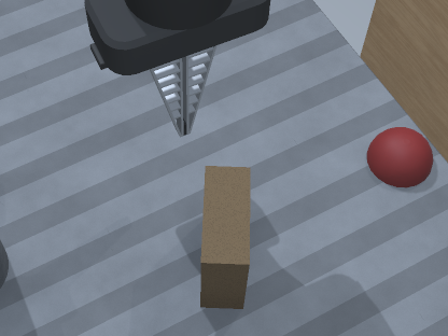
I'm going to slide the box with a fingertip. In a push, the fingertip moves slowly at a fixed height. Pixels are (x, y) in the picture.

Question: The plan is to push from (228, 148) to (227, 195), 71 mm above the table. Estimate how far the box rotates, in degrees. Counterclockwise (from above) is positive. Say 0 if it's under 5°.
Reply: 0
